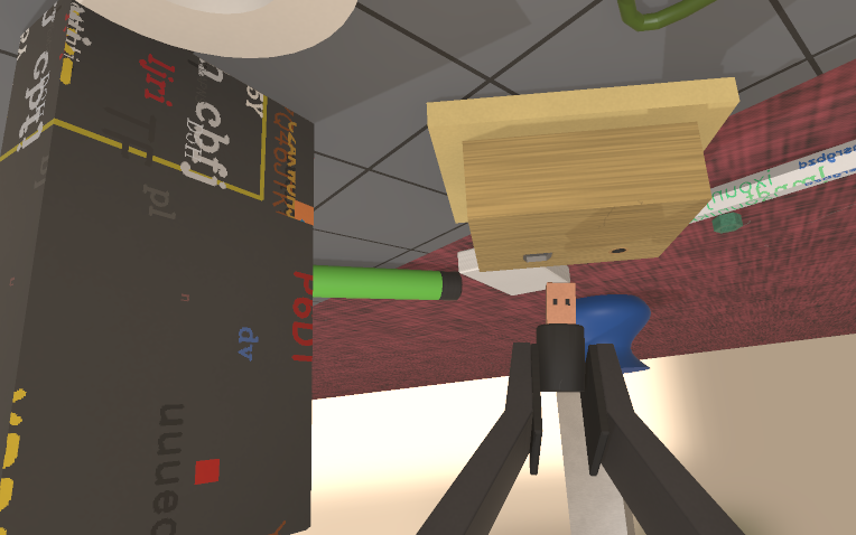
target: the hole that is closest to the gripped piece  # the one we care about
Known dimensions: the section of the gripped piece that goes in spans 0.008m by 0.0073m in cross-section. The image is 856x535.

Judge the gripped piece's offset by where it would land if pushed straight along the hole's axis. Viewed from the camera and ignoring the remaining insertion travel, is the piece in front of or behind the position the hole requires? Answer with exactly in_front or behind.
in_front
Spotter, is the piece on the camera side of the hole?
Yes
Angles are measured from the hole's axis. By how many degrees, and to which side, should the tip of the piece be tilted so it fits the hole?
6° to the left
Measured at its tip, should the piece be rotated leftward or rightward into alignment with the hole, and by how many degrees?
Leftward, 6°
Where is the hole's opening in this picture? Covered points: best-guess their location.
[537, 257]
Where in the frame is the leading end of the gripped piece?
[559, 285]
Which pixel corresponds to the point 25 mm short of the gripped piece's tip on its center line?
[560, 373]
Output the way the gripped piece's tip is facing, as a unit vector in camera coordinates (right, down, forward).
[0.02, -0.97, 0.24]
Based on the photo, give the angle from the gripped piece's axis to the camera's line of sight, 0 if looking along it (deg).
75°
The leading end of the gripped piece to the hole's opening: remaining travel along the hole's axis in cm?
1.05 cm
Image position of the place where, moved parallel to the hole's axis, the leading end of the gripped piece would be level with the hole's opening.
[555, 250]
